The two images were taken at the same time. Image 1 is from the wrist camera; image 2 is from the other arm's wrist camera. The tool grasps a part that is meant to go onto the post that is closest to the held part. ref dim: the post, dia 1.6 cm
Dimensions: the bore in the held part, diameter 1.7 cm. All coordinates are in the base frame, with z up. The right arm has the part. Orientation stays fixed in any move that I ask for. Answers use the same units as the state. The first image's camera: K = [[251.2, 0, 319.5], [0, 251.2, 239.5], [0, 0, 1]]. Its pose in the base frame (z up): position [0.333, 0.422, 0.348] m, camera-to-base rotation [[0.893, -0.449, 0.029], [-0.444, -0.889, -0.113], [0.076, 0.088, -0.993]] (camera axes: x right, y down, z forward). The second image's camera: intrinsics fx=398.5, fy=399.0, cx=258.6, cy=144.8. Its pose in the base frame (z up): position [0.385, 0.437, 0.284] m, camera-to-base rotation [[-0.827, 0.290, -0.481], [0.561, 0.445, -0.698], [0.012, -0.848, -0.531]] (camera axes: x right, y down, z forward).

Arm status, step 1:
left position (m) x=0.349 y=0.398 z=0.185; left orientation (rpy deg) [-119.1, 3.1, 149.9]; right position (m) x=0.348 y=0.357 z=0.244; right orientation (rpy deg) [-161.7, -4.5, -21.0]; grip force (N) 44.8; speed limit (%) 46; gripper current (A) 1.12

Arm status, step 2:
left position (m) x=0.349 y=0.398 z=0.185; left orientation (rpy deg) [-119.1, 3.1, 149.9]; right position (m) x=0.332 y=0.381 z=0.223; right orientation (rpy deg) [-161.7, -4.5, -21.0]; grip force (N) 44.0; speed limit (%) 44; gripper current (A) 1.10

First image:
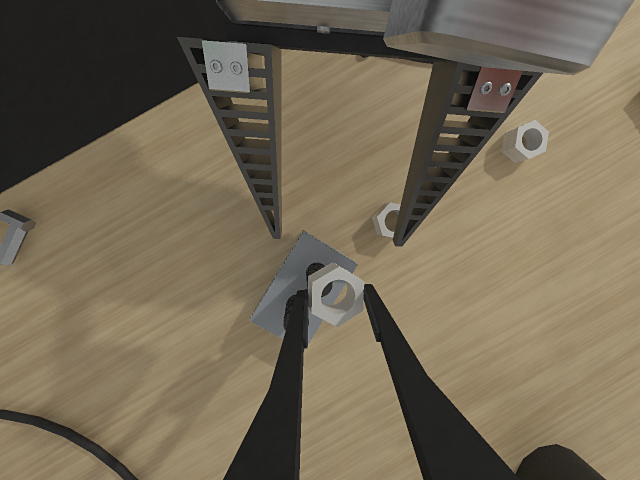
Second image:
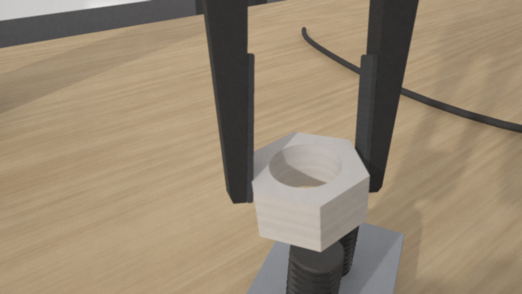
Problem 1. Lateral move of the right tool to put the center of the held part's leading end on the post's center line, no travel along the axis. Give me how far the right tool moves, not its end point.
x=-0.005 y=0.000 z=0.000

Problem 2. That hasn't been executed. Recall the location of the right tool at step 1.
x=0.348 y=0.357 z=0.244
